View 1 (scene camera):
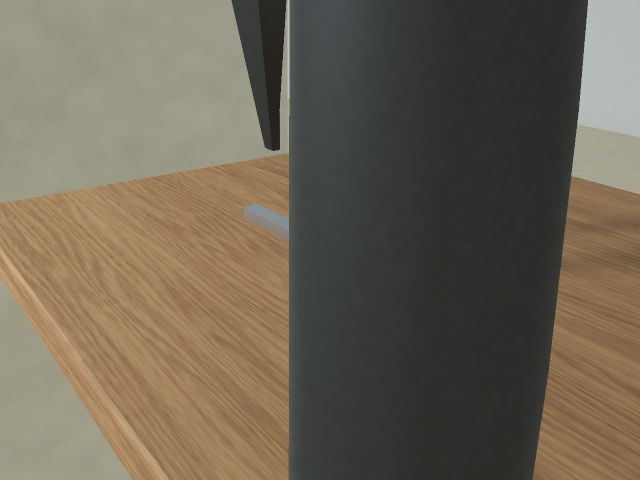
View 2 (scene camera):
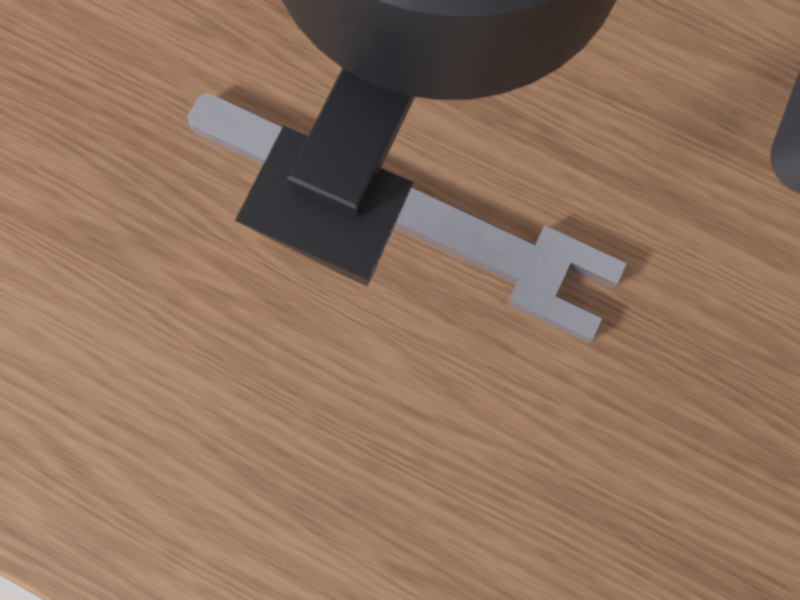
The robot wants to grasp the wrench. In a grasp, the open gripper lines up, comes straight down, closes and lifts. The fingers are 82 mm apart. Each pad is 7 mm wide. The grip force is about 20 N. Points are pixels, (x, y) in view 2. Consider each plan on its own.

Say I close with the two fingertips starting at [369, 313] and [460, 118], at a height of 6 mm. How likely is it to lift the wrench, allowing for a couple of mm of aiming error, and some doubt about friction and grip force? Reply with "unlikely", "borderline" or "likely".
likely

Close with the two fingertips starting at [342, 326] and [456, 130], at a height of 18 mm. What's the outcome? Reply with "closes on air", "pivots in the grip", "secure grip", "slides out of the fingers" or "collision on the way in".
closes on air

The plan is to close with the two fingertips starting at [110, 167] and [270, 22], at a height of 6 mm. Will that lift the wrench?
No.

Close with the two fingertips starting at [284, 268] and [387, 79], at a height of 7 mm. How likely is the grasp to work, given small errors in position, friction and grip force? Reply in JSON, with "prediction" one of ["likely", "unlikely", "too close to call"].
{"prediction": "too close to call"}
